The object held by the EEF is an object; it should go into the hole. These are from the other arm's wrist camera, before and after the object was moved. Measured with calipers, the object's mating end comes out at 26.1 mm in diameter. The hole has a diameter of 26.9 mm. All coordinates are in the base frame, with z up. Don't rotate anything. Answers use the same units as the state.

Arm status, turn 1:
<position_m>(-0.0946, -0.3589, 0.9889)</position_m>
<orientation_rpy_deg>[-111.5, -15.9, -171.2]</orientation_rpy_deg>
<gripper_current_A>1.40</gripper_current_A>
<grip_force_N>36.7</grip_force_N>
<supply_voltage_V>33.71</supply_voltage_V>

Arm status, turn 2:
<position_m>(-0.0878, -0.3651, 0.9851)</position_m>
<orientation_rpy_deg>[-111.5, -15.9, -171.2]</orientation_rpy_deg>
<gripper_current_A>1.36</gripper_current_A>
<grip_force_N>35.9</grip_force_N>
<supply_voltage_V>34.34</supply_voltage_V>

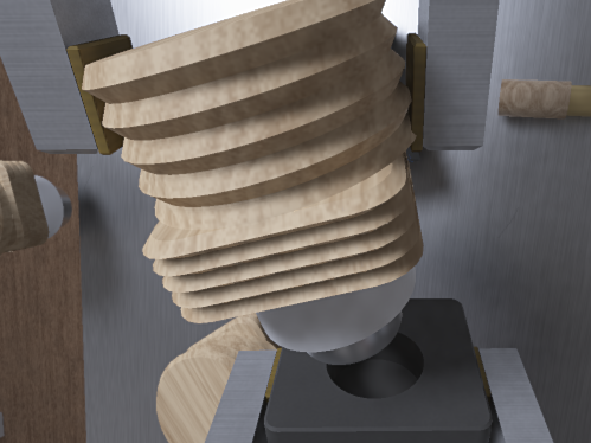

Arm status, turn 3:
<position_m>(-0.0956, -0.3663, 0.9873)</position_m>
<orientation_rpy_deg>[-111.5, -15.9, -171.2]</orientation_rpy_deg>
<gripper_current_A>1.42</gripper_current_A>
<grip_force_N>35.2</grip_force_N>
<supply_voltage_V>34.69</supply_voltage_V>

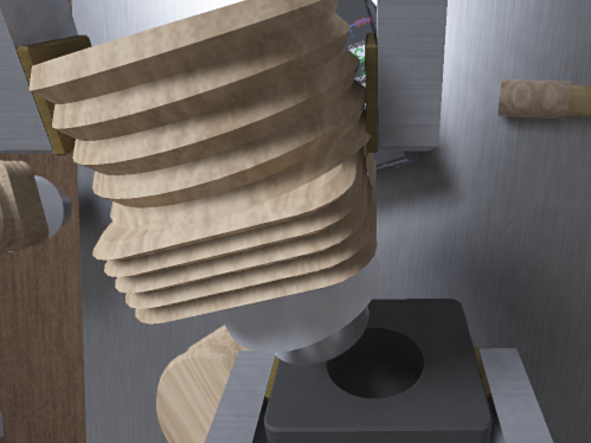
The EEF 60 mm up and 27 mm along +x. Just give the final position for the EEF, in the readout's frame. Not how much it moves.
(-0.0686, -0.3663, 1.0473)
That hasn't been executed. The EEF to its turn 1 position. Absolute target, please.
(-0.0946, -0.3589, 0.9889)
